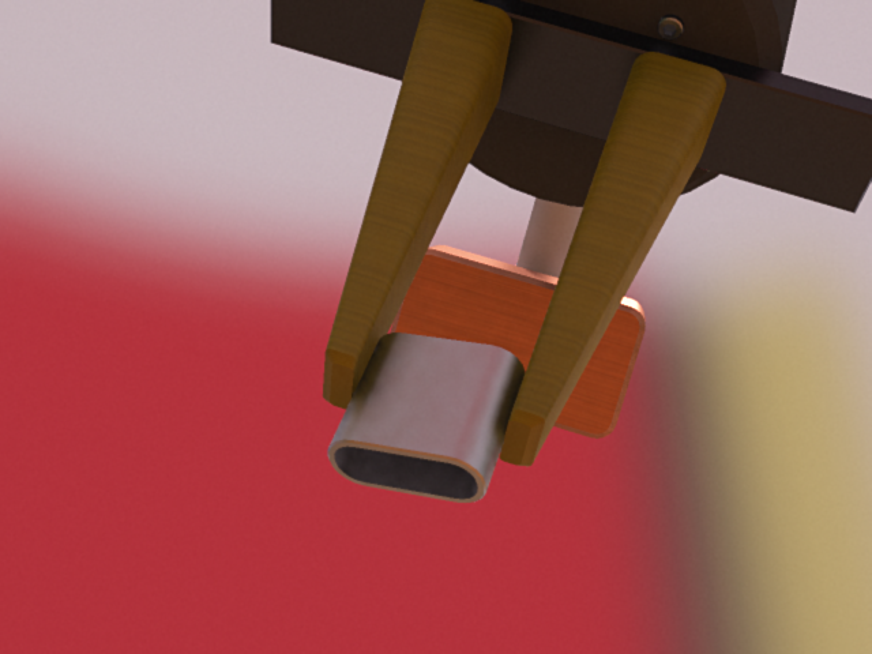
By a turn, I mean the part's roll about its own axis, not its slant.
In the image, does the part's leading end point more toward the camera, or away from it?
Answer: Toward
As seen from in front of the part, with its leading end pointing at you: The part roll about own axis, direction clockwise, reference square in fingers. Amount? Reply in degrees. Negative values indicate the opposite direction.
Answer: -14.8
